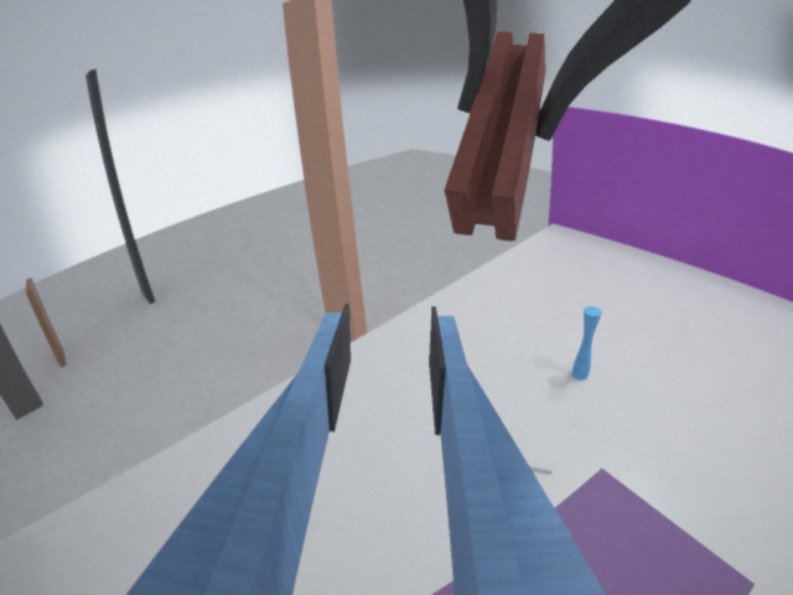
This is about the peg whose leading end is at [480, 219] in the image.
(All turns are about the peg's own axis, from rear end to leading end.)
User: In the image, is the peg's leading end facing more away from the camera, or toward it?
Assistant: toward
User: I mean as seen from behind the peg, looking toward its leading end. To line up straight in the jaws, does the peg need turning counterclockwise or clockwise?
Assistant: counterclockwise
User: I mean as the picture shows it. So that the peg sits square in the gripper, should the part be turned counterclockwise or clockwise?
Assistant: clockwise
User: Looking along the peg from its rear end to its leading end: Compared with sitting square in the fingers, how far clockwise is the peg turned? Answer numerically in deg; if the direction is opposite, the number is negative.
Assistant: +20
